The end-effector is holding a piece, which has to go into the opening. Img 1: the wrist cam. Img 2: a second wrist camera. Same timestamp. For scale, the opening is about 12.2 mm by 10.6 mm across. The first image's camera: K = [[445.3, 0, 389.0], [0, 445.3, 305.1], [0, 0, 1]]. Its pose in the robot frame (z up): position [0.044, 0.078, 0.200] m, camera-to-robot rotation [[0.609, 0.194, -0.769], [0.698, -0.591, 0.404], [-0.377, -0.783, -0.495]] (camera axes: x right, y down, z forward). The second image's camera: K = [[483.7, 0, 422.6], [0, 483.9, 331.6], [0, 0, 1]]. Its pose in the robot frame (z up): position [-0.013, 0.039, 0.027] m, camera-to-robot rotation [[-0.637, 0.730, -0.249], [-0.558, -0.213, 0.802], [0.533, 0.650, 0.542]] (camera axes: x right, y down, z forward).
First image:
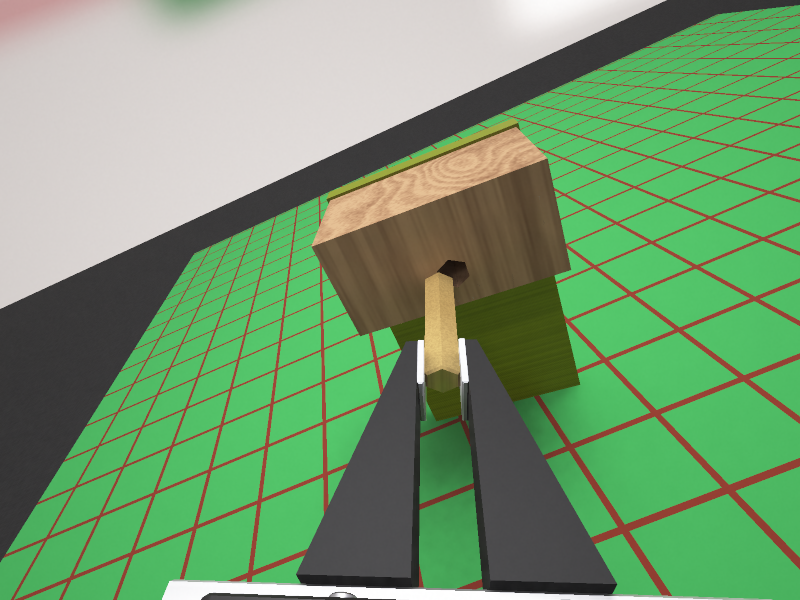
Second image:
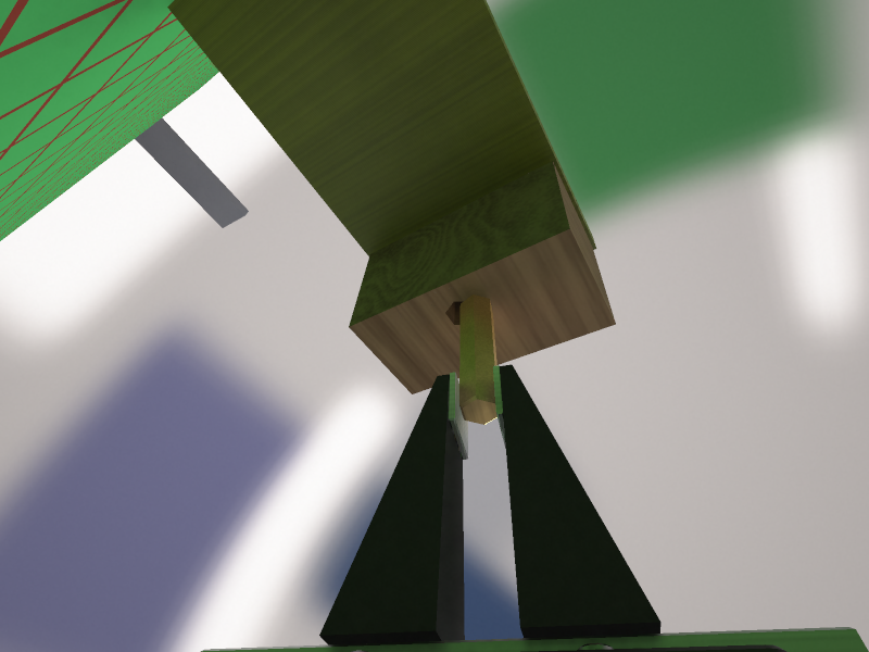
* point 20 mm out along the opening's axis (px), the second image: [461, 354]
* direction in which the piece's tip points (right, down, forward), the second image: [0.07, -0.61, 0.79]

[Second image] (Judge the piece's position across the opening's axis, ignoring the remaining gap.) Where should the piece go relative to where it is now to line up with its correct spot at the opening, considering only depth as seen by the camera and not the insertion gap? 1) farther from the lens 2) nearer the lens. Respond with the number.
1
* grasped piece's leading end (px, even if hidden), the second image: [476, 307]
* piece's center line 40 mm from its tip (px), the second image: [479, 391]

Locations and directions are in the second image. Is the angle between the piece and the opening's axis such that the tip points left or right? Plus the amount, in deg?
left, 1°

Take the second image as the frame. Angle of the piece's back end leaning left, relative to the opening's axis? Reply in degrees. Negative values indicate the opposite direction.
-1
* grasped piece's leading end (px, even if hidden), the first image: [438, 284]
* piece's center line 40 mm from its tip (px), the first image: [441, 362]
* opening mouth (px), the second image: [462, 313]
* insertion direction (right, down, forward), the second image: [0.09, -0.68, 0.73]
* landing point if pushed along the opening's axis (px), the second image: [476, 304]
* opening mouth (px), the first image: [453, 273]

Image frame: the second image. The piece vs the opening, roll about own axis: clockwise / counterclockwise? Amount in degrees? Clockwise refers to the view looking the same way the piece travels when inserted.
clockwise, 17°
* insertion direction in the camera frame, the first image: [0.03, -0.54, 0.84]
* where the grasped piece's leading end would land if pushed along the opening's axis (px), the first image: [438, 282]

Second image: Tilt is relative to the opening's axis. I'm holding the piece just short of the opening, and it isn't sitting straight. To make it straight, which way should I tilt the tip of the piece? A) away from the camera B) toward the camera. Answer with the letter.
B

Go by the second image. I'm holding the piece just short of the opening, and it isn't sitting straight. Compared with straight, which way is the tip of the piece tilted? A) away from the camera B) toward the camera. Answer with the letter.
A
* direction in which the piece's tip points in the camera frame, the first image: [0.07, -0.61, 0.79]
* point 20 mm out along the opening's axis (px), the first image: [458, 303]
